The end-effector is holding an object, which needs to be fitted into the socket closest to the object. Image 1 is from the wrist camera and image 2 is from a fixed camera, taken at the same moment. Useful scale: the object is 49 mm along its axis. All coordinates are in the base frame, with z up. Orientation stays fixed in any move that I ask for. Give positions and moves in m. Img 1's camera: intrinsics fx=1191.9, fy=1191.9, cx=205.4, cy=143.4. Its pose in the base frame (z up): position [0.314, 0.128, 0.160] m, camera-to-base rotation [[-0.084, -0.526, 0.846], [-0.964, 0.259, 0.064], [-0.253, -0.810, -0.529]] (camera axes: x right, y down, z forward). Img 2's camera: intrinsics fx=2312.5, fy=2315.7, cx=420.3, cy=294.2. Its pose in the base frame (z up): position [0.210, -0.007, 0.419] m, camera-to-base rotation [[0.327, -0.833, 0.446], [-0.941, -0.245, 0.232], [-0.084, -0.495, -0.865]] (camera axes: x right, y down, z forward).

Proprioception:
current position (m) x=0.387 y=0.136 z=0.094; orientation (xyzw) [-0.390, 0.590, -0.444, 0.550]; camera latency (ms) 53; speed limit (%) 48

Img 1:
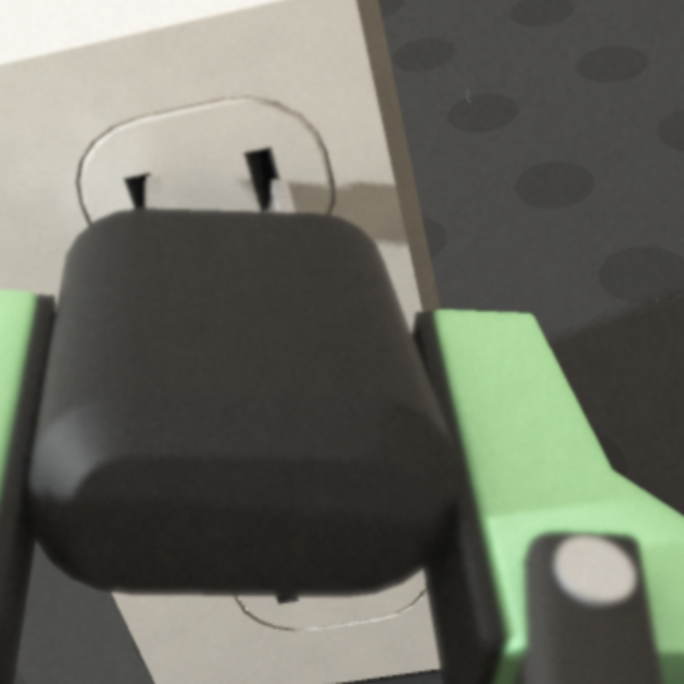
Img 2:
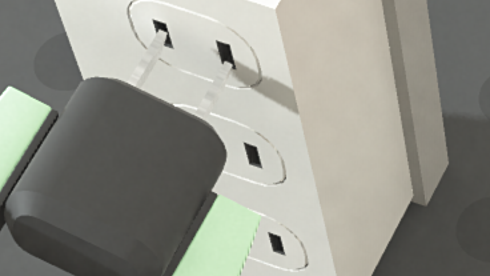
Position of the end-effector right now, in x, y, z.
x=0.387 y=0.136 z=0.094

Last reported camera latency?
53 ms
